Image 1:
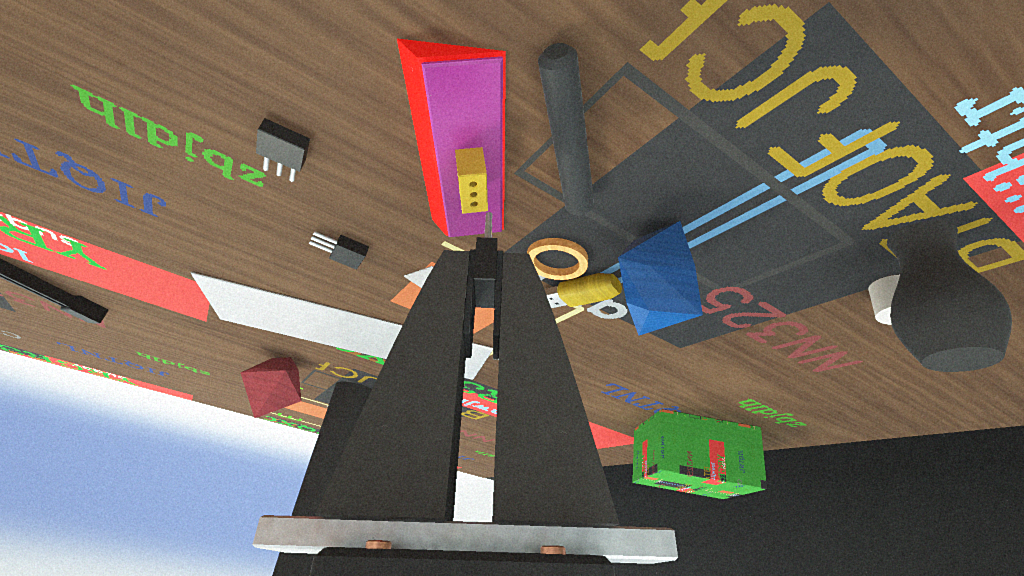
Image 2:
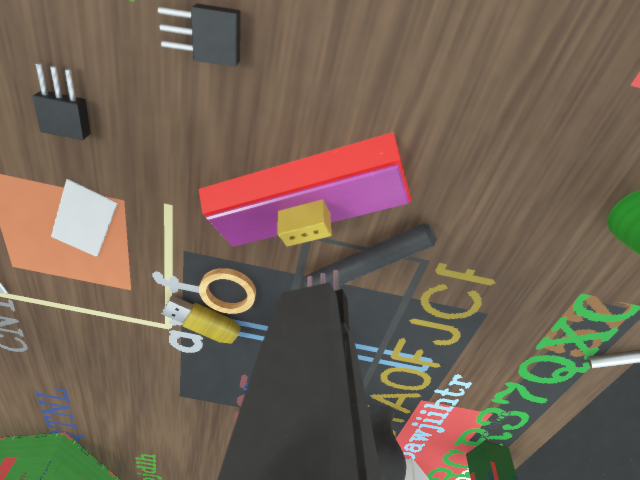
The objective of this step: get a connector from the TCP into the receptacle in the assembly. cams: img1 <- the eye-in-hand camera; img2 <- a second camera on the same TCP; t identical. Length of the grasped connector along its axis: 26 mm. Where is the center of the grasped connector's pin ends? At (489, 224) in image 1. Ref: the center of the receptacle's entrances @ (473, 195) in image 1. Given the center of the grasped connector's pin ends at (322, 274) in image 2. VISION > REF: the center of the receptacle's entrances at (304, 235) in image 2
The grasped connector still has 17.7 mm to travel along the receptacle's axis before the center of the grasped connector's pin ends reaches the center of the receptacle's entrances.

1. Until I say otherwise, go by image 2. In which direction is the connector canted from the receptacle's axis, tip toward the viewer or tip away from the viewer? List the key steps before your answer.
Tip at (322, 274)
10 mm back along its center line: (323, 295)
If it were straight, that would be at (324, 298)
The difference has a component of 2.3 px toward the viewer
At about 1.33 px/mm, that's 2.3 / 1.33 = 1.7 mm
Its tail end leans asin(1.7 / 10) = 10° that way, so its tip points away from the viewer
=> Away

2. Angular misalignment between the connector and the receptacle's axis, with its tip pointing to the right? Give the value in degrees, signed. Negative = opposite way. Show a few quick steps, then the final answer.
Tip at (322, 274)
10 mm back along its center line: (323, 295)
If it were straight, that would be at (324, 298)
The difference has a component of 0.8 px to the left
At about 2.78 px/mm, that's 0.8 / 2.78 = 0.3 mm
Its tail end leans asin(0.3 / 10) = 2° that way, so its tip points to the right
=> 2
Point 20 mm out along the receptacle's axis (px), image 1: (480, 242)
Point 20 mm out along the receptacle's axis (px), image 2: (305, 279)
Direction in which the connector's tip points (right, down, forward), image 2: [0.00, -0.70, 0.72]
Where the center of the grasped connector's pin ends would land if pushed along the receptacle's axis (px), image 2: (321, 236)
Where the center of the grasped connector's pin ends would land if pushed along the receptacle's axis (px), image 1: (482, 182)

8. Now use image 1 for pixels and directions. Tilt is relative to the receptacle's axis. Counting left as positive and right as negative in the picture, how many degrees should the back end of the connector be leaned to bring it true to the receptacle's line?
-10°

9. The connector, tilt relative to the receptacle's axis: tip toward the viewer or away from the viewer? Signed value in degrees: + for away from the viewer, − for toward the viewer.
2
